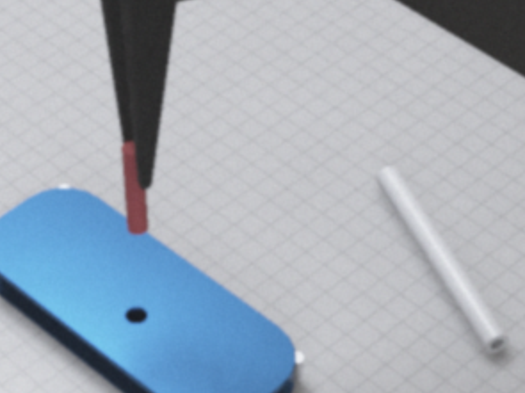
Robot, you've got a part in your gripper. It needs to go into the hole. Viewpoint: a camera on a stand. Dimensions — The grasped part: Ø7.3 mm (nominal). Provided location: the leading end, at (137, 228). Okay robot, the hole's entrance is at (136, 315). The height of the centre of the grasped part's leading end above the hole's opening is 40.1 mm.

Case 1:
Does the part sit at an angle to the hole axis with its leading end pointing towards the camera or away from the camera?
towards
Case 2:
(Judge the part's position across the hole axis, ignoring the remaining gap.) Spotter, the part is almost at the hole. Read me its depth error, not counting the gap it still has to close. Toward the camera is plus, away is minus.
-3.8 mm
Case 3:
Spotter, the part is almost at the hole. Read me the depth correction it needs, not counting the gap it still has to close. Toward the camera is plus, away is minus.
+3.8 mm
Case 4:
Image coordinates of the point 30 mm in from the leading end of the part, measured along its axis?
(133, 157)
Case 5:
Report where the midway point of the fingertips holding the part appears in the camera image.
(138, 173)
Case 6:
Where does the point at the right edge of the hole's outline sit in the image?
(147, 314)
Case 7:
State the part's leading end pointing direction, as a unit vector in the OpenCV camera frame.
[0.06, 0.76, 0.65]
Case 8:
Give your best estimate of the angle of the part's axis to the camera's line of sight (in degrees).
50°
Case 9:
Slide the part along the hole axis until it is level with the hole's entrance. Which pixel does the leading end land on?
(140, 307)
